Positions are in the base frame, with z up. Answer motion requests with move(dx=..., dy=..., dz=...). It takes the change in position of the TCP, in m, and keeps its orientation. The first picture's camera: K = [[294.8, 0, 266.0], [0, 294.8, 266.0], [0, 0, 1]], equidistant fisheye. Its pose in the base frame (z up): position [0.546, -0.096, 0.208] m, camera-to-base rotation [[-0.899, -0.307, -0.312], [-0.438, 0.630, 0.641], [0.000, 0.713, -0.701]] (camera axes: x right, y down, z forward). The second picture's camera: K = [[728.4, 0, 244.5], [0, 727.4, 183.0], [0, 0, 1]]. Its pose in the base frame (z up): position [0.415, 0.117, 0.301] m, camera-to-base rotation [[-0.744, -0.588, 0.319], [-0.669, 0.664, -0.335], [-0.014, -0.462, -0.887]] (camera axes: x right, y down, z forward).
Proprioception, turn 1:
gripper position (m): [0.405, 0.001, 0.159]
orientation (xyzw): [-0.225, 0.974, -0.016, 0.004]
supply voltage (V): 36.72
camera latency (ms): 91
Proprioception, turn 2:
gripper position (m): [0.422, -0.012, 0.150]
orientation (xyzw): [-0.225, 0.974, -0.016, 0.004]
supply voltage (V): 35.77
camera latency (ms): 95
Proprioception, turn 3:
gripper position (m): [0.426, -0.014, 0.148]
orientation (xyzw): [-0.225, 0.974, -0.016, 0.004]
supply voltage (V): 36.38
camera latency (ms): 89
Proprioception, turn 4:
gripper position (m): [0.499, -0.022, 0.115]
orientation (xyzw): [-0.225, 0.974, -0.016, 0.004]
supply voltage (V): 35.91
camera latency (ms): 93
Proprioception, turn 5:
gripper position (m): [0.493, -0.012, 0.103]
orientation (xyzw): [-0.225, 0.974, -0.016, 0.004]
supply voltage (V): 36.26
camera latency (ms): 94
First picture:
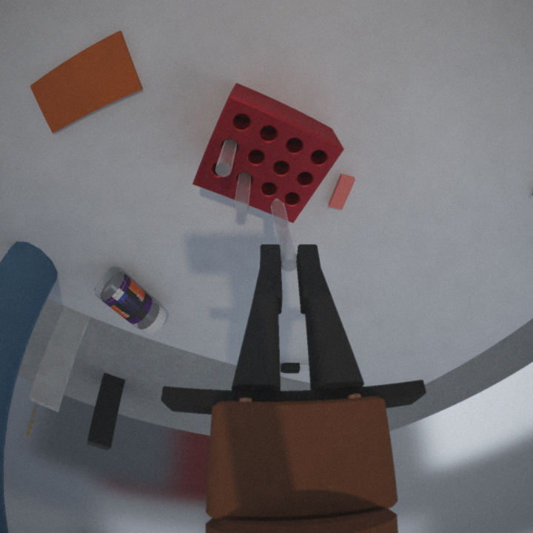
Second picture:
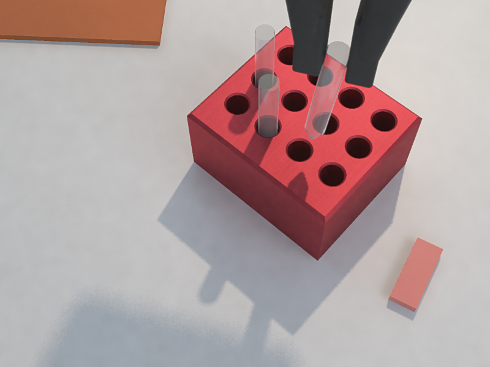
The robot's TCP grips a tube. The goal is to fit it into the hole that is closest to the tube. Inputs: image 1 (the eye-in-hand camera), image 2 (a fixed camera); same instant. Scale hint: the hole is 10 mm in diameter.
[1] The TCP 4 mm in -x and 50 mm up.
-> move(dx=-0.004, dy=0.000, dz=0.050)
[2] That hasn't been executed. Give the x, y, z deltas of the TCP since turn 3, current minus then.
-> [0.067, 0.002, -0.045]
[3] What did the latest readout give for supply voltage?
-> 36.26 V
